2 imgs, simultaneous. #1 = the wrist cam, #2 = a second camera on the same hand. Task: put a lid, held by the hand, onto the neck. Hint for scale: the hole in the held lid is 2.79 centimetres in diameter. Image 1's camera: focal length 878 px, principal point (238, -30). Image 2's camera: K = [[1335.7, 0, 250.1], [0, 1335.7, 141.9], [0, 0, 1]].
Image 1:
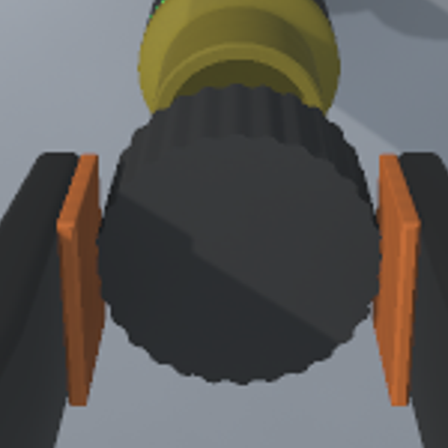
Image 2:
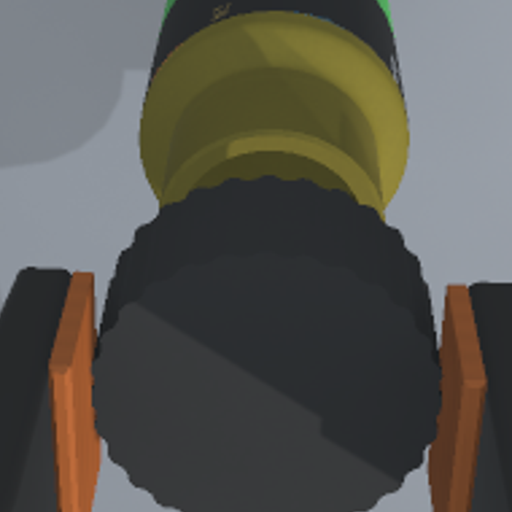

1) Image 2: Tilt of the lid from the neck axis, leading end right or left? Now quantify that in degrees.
0°
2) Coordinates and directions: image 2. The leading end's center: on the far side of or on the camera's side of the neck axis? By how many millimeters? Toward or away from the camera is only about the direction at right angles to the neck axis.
camera's side, 1 mm
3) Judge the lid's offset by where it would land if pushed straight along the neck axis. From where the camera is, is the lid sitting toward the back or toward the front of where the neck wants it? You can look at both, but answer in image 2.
front
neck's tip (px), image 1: (239, 126)
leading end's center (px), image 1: (239, 201)
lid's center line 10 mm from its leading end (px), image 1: (239, 246)
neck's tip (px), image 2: (270, 233)
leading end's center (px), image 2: (268, 316)
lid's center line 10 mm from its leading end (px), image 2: (266, 377)
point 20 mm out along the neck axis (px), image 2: (267, 337)
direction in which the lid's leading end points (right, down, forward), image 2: [0.03, -0.47, 0.88]
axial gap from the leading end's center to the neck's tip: 18 mm
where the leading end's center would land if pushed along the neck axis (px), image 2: (271, 222)
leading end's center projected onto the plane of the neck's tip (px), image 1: (239, 135)
